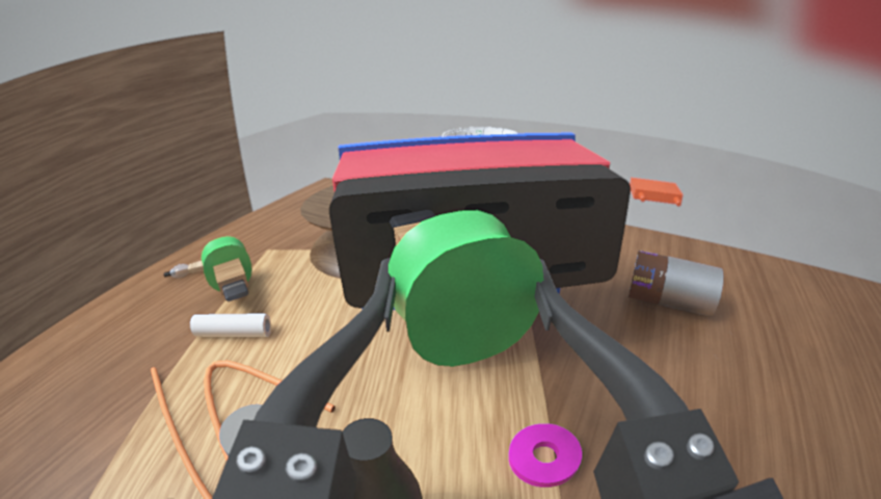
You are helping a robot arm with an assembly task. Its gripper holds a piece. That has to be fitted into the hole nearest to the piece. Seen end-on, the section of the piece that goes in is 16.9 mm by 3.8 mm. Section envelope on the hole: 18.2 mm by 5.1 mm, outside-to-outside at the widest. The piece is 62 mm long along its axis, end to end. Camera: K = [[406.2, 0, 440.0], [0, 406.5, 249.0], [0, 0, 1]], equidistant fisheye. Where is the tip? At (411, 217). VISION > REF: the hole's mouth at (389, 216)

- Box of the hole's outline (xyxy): [366, 209, 413, 224]
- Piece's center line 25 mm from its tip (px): (431, 245)
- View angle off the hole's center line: 23°
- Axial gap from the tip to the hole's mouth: 2.7 mm
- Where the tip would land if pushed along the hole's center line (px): (410, 214)
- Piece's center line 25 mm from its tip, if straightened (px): (415, 247)
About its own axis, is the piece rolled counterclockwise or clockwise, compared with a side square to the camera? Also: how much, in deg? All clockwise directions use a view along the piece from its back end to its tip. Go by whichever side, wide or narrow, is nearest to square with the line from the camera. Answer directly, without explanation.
28° clockwise
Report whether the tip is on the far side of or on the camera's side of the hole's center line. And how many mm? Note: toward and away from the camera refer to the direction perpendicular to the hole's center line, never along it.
0.2 mm to the camera's side
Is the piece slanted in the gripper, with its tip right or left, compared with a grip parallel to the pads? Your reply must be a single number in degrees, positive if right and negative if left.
-19
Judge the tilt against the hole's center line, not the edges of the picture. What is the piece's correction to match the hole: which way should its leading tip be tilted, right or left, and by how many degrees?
Right, 13 degrees
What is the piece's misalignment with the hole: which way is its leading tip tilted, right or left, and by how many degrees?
Left, 13 degrees
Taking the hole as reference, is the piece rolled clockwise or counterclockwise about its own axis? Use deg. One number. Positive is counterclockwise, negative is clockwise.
2
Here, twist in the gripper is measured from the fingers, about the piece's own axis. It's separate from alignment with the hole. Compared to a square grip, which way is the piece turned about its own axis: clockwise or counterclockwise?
Counterclockwise
